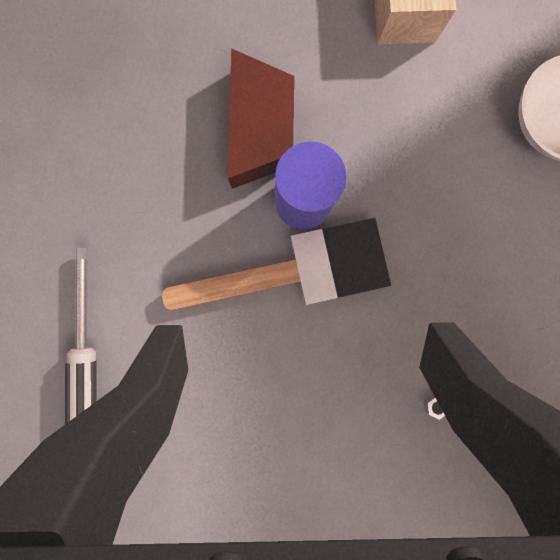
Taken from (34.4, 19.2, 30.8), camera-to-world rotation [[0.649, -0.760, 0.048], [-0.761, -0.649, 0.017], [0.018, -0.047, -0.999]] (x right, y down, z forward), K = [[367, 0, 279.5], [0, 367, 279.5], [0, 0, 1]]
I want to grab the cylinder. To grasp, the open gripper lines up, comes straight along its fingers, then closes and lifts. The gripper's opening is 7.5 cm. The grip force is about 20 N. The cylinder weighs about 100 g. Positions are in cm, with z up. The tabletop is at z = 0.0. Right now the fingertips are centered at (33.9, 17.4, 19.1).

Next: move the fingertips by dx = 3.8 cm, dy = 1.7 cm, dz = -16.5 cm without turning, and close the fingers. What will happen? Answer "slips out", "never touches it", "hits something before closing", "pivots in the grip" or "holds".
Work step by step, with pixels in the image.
Open fingertips: (252, 266) and (350, 265)
Their height above the table: 2.6 cm
Way in: clear.
Between the pads: nothing. They close 2.9 cm to the side of it.
Answer: never touches it

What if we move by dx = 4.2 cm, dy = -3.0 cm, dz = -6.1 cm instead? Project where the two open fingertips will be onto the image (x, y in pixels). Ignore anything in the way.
(320, 304) and (474, 303)

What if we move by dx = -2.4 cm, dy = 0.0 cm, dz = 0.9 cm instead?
(122, 418) and (384, 414)

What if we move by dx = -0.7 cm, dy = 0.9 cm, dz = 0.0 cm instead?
(149, 346) and (388, 343)

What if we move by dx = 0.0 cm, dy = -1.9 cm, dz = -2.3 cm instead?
(238, 373) and (437, 371)
